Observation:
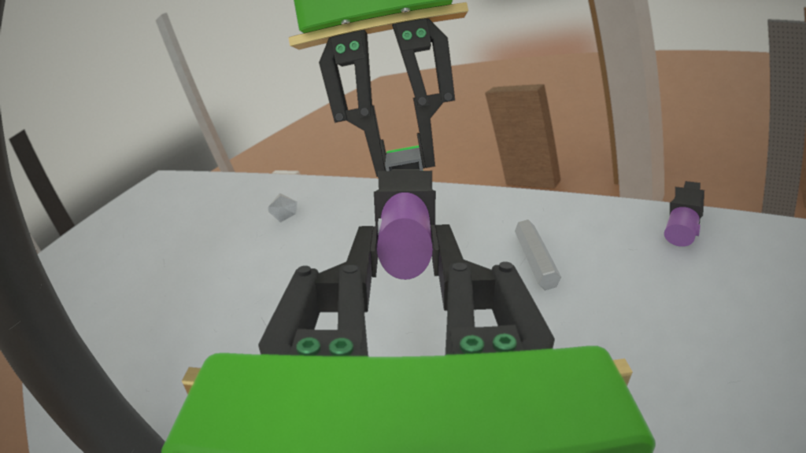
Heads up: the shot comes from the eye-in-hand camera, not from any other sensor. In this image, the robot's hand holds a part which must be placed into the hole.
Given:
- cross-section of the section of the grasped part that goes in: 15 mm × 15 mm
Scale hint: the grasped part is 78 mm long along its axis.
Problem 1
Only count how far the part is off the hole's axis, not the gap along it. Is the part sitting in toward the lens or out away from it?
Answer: in
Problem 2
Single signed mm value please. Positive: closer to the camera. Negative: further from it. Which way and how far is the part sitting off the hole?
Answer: 2
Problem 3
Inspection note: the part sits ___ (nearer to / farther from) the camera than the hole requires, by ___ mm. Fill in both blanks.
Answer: Nearer to, 2 mm
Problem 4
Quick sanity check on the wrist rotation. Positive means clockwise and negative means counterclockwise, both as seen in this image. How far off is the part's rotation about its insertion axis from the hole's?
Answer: 9°
